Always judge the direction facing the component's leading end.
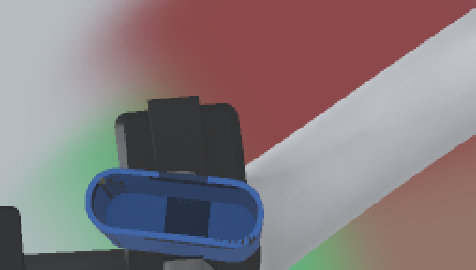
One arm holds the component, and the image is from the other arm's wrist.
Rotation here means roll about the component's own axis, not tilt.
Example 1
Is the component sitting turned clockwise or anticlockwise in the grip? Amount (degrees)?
Clockwise, 11 degrees
